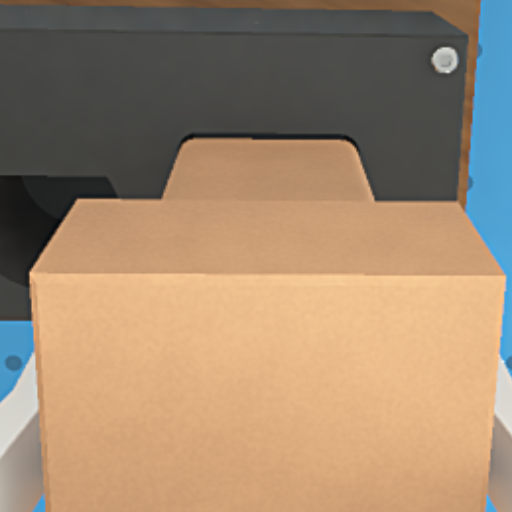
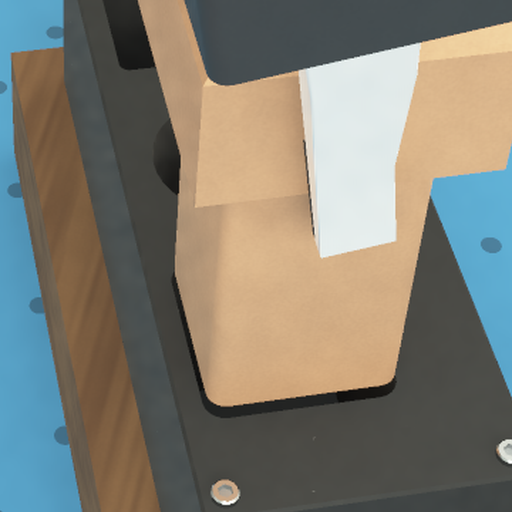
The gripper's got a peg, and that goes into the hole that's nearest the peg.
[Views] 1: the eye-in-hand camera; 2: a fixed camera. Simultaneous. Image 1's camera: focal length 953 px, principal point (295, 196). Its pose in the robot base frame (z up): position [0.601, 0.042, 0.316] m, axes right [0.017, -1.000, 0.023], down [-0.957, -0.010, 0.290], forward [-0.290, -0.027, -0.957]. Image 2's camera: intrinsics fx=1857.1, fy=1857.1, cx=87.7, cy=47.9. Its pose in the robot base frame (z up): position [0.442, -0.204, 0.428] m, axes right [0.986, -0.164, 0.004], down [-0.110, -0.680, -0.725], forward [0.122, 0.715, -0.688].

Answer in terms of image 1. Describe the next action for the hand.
It's lined up and straight, so push it straight in.
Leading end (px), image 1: (267, 224)
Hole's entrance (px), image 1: (268, 220)
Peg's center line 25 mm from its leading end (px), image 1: (267, 262)
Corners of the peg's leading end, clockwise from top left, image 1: (178, 138), (358, 140), (352, 306), (181, 305)
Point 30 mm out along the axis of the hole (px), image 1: (267, 264)
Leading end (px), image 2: (282, 318)
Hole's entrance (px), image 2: (281, 328)
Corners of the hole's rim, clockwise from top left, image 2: (167, 266), (349, 243), (401, 394), (206, 421)
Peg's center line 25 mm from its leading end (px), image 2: (291, 245)
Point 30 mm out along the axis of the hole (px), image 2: (291, 240)
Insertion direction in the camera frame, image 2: [0.00, 0.73, 0.69]
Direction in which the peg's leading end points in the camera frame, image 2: [0.00, 0.72, 0.69]
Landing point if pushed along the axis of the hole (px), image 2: (280, 328)
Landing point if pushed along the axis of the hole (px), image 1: (268, 220)
